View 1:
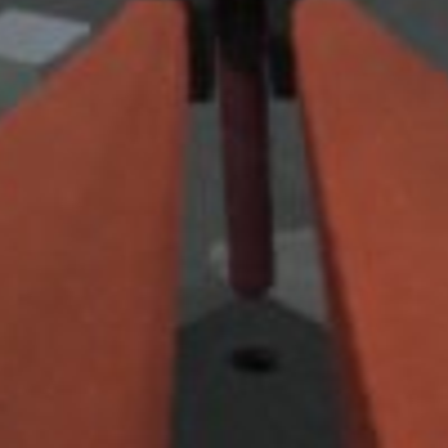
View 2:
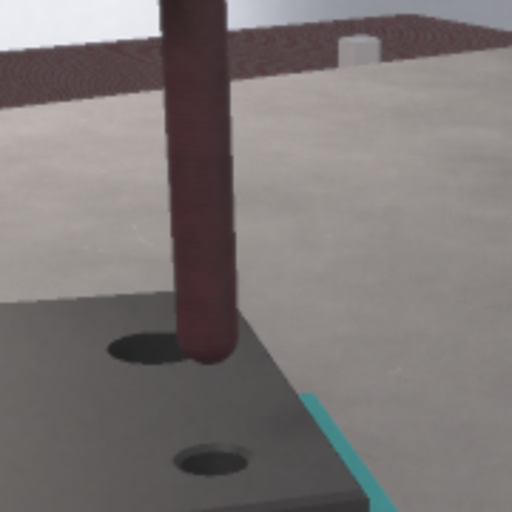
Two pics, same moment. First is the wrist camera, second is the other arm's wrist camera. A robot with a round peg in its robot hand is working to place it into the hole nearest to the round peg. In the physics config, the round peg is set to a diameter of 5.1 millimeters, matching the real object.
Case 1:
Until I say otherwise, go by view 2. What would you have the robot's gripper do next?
It's lined up and straight, so slide it straight in.
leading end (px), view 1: (253, 295)
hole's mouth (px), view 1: (255, 355)
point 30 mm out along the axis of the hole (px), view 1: (247, 143)
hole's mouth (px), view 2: (213, 459)
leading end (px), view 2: (209, 362)
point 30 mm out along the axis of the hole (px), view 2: (196, 119)
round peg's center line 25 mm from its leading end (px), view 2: (195, 66)
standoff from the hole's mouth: 9 mm
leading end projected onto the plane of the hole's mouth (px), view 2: (214, 459)
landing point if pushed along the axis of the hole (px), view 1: (255, 355)
